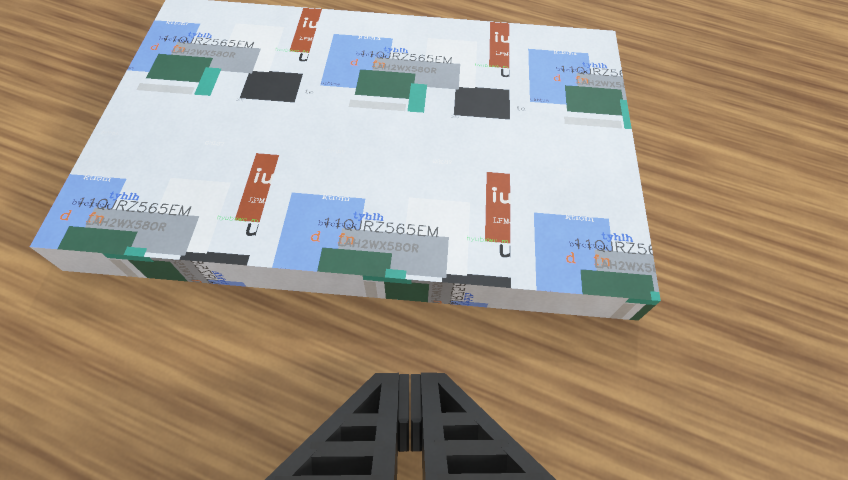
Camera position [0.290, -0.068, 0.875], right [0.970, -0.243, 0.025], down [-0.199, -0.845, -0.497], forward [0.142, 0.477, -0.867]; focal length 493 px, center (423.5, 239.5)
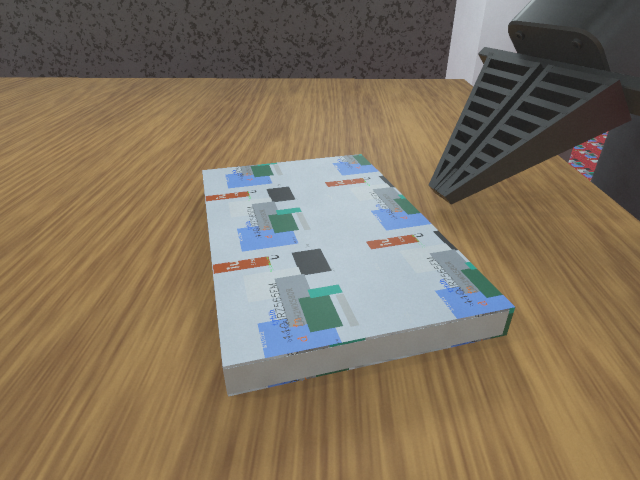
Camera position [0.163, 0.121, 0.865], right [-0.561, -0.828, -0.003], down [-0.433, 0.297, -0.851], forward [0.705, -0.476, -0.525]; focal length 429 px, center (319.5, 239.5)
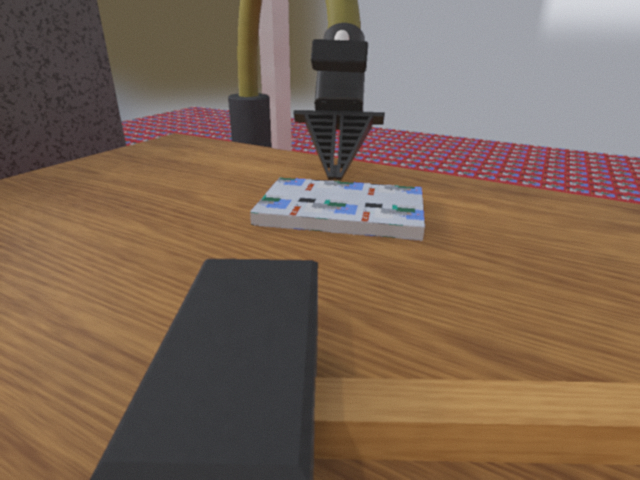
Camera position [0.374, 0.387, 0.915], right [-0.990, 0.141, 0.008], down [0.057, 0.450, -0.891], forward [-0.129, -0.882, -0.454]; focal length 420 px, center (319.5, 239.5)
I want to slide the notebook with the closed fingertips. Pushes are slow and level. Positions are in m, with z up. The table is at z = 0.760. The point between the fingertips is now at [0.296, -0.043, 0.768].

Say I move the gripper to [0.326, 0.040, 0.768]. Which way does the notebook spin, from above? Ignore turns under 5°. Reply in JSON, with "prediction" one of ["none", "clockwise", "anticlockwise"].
{"prediction": "anticlockwise"}
